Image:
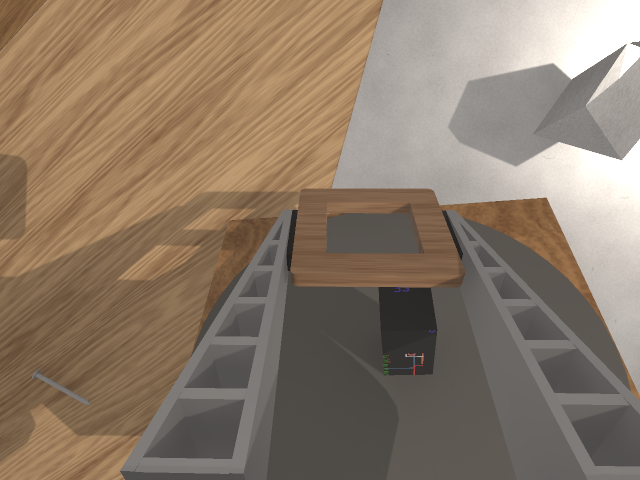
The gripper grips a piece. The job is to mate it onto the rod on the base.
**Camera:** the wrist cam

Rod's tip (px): [406, 307]
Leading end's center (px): [370, 237]
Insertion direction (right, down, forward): [0.15, 0.67, 0.72]
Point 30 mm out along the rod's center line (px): [406, 247]
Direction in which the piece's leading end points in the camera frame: [0.01, 0.81, 0.59]
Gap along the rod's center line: 18 mm
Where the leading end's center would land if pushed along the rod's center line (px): [373, 271]
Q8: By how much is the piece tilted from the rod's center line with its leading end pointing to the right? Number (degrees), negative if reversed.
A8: -7
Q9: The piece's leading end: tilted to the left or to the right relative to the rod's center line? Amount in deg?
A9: 7 deg left
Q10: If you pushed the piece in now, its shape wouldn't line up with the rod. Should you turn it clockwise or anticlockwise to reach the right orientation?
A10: Turn it clockwise.
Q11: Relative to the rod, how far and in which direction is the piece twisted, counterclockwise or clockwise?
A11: It's twisted 2° counterclockwise.
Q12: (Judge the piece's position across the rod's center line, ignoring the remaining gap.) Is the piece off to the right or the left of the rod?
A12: It's off to the left.
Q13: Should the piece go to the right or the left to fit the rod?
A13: It should go to the right.
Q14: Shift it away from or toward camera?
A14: Toward
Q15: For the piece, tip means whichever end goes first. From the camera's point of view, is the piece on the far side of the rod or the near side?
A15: The far side
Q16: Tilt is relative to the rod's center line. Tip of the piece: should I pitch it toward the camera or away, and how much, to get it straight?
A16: Away, 11°
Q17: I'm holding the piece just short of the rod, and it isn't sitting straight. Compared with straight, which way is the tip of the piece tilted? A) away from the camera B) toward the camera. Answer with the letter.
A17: B
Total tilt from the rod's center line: 13 deg
